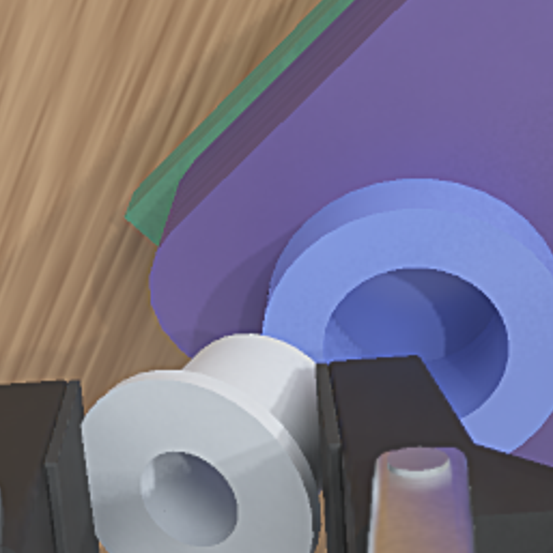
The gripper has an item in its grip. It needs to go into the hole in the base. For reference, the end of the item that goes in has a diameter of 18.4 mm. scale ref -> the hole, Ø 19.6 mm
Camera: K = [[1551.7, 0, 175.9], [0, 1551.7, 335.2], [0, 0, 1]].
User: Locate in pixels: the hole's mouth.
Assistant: [415, 350]
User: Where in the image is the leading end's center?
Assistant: [263, 416]
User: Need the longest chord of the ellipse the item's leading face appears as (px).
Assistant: 181 px
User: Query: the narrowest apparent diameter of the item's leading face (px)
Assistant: 142 px
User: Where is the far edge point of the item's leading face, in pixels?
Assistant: [260, 492]
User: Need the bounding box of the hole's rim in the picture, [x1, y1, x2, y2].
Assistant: [323, 268, 508, 428]
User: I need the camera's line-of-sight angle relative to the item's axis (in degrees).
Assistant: 38 degrees
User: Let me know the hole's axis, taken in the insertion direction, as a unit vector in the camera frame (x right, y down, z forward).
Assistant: [0.13, -0.47, 0.87]
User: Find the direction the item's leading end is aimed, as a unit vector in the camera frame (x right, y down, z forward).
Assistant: [0.45, -0.41, 0.79]
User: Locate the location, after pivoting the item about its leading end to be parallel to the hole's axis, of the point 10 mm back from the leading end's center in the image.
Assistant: [255, 470]
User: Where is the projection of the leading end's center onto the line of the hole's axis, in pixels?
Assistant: [416, 406]
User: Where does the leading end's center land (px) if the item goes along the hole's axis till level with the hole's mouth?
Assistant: [271, 360]
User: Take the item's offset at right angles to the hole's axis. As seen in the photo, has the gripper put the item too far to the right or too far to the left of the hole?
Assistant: It has put it too far to the left.
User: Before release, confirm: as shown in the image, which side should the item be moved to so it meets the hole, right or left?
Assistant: Right
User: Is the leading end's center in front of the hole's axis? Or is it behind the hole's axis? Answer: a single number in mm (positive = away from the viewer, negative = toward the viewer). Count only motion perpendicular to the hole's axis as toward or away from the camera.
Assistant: 2.4
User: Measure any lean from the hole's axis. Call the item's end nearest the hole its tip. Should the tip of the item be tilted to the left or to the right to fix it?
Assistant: The tip should be tilted to the left.
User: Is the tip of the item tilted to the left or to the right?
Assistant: The tip is tilted to the right.
